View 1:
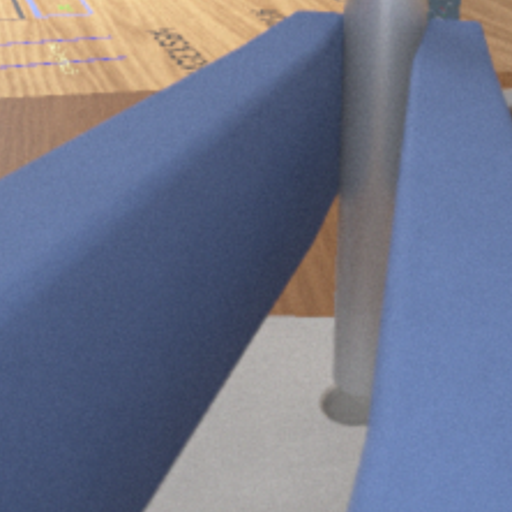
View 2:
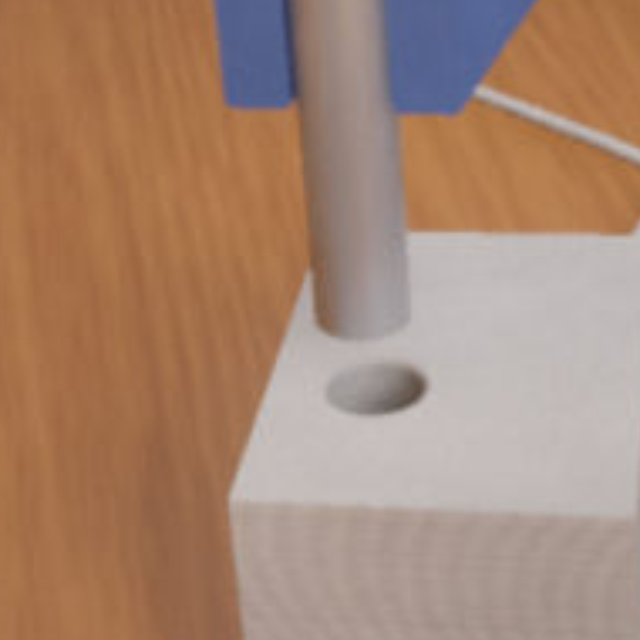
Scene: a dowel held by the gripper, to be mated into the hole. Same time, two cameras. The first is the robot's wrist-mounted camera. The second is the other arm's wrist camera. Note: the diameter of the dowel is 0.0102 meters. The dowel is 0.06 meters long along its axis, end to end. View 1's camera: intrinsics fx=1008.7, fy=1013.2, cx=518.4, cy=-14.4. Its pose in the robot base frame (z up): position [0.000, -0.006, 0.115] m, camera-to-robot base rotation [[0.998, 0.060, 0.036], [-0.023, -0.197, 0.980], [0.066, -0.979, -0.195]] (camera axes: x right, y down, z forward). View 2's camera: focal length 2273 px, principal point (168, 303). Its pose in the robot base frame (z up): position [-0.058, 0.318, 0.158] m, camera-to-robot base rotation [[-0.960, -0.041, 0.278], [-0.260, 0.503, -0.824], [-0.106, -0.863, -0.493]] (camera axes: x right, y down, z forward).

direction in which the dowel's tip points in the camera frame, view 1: [-0.07, 0.98, 0.20]
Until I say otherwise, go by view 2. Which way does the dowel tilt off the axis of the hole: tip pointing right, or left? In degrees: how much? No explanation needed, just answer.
0°
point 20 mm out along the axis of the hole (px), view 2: (363, 218)
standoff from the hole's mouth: 6.4 mm
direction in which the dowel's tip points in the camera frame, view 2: [0.10, 0.87, 0.49]
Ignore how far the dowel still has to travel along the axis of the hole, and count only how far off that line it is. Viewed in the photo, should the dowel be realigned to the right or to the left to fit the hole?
Right
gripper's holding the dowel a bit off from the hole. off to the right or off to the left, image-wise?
to the left
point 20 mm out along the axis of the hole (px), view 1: (366, 266)
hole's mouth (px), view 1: (361, 400)
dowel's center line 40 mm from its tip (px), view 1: (382, 85)
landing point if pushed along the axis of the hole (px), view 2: (367, 368)
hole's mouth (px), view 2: (375, 386)
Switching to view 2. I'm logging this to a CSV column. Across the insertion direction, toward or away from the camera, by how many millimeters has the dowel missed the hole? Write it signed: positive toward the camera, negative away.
-3.7
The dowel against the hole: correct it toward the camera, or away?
toward the camera
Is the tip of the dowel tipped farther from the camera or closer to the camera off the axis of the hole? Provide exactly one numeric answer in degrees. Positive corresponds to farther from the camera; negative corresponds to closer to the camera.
0
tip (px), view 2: (363, 316)
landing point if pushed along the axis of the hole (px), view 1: (369, 416)
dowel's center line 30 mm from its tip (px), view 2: (344, 53)
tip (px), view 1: (371, 373)
